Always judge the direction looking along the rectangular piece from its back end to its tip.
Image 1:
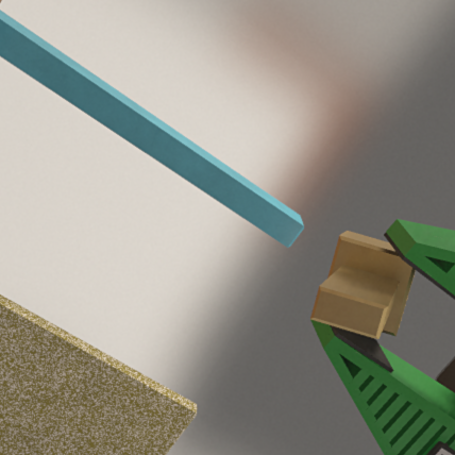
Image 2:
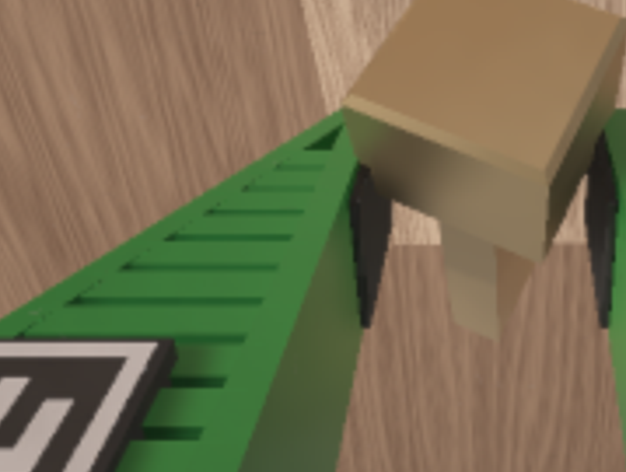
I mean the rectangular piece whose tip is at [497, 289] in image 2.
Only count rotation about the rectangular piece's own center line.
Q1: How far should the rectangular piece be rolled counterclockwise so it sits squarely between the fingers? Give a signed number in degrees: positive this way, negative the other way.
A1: 25
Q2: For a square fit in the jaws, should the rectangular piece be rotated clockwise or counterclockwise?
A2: Counterclockwise
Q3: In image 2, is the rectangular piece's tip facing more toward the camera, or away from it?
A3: Away
